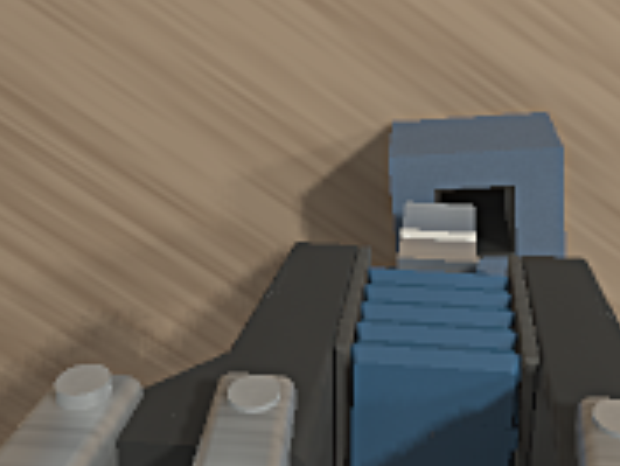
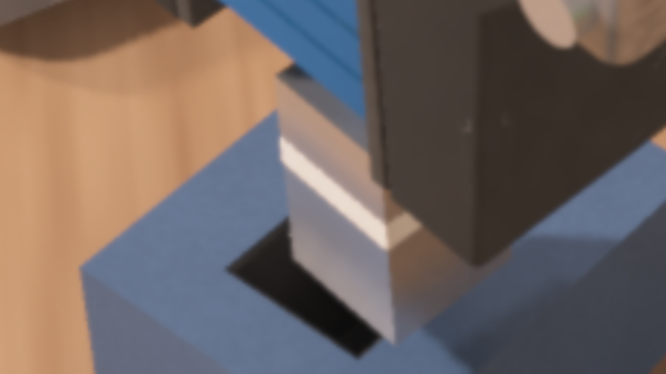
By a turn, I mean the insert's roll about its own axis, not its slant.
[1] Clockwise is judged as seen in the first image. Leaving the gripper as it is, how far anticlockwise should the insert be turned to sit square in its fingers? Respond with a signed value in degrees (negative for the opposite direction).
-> 0
